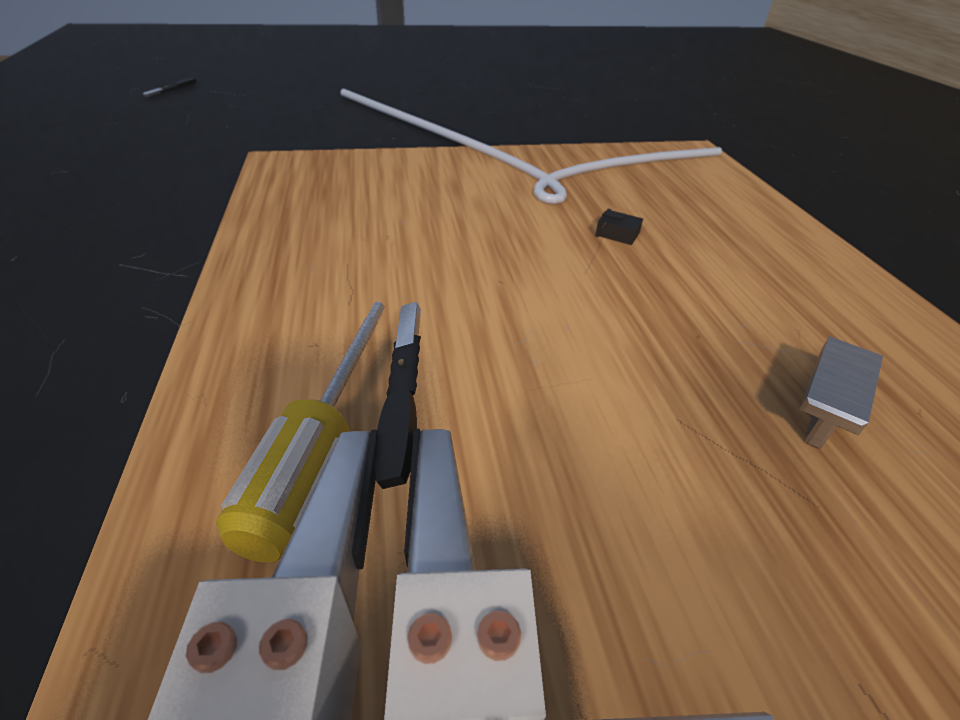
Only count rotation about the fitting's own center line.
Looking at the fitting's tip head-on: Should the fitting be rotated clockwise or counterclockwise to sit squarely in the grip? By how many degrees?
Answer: Counterclockwise, 18.6 deg
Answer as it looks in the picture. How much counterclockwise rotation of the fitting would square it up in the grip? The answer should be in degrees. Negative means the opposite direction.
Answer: -18.6
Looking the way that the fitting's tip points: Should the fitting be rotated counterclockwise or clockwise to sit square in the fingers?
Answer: Clockwise
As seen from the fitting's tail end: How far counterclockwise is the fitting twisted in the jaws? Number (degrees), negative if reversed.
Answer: 18.6
